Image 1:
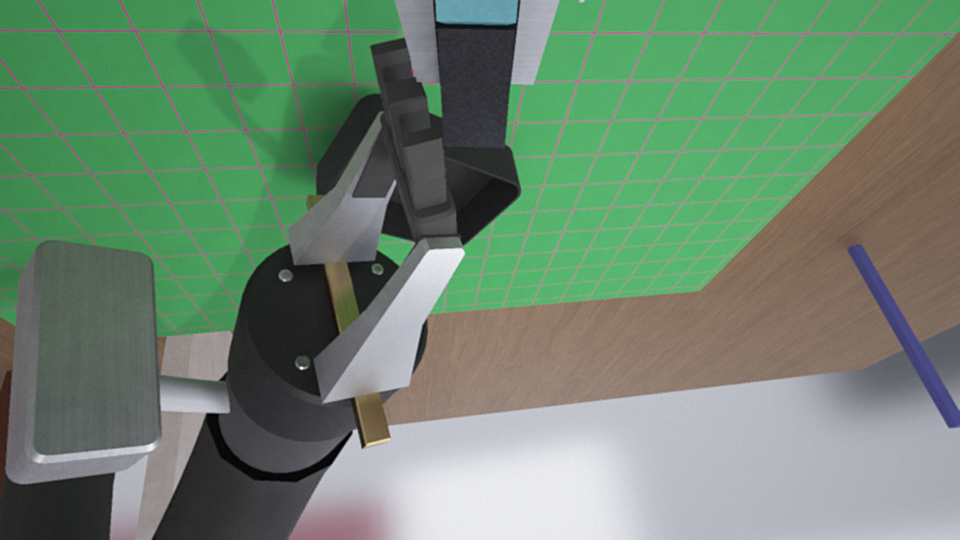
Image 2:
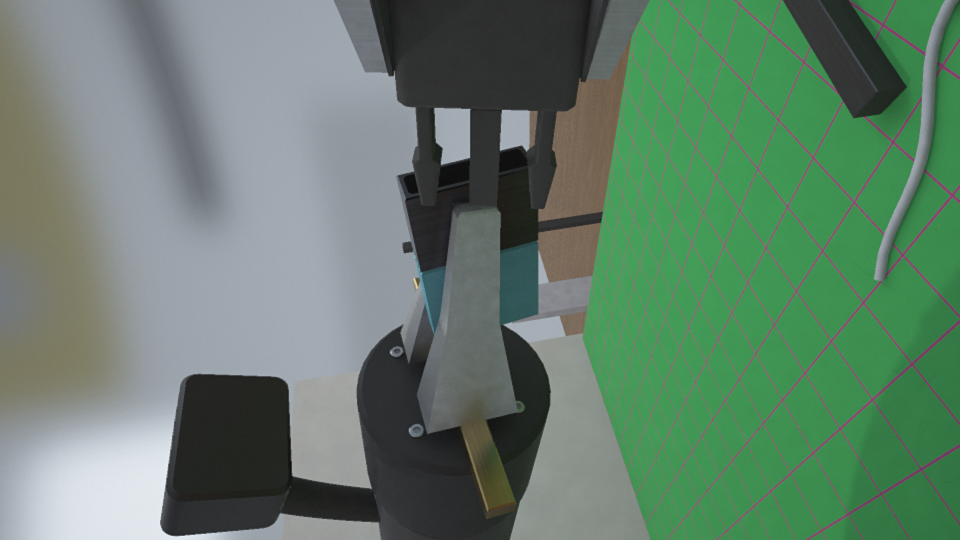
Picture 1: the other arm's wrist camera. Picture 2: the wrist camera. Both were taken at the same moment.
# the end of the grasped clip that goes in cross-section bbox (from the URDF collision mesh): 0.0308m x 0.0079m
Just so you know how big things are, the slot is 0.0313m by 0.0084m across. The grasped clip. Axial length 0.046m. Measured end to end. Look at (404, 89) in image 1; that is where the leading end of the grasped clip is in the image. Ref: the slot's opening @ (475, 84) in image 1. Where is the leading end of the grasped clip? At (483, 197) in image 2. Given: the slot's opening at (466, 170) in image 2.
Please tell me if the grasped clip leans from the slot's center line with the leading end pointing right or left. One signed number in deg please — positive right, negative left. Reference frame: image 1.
-1
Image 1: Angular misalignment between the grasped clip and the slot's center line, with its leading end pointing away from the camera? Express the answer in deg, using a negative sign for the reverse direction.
-6
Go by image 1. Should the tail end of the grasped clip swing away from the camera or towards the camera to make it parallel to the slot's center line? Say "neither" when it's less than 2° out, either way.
towards
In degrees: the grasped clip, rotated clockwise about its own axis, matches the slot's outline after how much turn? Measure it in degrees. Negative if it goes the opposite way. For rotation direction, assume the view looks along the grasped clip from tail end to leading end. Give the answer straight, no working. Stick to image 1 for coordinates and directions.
-19
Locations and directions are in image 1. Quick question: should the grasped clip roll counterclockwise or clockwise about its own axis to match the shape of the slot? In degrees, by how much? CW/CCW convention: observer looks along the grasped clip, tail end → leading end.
counterclockwise, 19°
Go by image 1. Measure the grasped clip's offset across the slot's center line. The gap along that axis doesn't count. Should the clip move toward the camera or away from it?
toward
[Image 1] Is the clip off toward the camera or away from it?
away
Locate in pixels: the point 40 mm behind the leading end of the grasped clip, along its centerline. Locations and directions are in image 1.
(421, 195)
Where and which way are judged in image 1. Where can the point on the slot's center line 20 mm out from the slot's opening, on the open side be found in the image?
(474, 153)
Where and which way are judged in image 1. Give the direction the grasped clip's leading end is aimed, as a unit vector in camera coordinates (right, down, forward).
[0.01, -0.40, -0.91]
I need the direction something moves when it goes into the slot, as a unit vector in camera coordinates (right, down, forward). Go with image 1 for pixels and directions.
[0.02, -0.50, -0.87]
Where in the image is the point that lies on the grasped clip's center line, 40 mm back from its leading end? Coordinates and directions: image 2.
(489, 11)
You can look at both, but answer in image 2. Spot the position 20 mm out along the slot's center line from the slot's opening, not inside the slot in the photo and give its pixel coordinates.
(457, 95)
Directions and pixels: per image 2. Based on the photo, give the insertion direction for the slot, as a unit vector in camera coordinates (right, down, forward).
[0.08, 0.71, 0.70]
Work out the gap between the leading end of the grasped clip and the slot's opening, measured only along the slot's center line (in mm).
2 mm
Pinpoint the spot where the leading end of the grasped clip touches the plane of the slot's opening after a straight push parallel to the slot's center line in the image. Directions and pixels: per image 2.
(483, 203)
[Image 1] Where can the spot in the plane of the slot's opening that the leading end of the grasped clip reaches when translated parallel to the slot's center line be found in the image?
(403, 82)
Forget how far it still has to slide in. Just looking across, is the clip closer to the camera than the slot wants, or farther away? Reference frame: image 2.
closer
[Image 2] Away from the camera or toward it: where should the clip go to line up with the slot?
Away from it
